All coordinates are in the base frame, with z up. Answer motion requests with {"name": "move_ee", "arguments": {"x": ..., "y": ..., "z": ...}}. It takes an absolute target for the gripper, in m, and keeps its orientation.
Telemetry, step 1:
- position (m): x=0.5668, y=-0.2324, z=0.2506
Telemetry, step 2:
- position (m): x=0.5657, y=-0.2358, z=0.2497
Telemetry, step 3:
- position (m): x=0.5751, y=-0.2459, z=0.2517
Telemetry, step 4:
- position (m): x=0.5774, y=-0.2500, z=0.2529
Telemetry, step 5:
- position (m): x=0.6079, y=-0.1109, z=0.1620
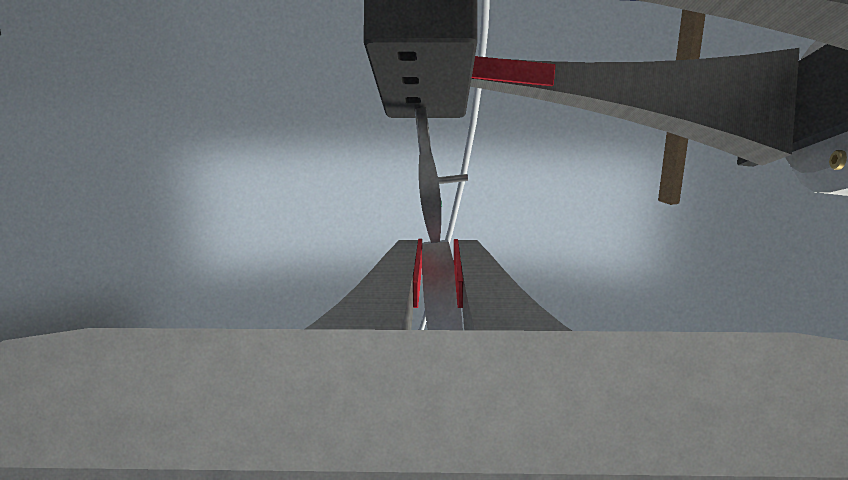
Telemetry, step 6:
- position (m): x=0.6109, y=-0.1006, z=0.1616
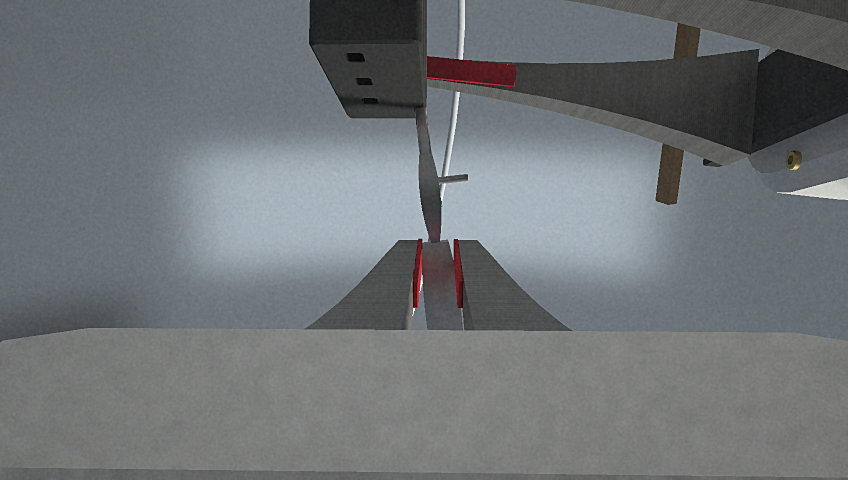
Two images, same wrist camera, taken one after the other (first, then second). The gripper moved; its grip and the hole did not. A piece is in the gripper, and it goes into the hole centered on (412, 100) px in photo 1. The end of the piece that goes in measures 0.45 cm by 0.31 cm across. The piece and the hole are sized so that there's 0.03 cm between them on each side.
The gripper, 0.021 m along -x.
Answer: {"name": "move_ee", "arguments": {"x": 0.5899, "y": -0.1006, "z": 0.1616}}
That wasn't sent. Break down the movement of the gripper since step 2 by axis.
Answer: x=0.0452, y=0.1352, z=-0.0881
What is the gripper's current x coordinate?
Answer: 0.6109 m
